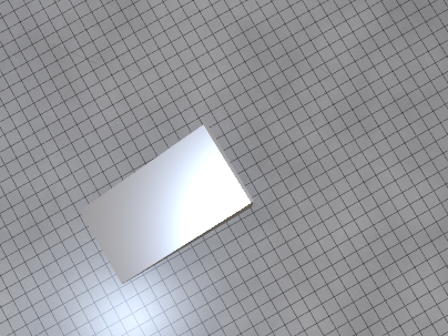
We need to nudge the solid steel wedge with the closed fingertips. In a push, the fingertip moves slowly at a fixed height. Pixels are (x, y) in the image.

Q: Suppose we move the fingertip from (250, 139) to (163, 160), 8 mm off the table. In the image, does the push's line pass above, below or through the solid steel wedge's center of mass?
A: Above it

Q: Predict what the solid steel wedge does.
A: It slides, and turns counterclockwise by about 40° (seen from above).
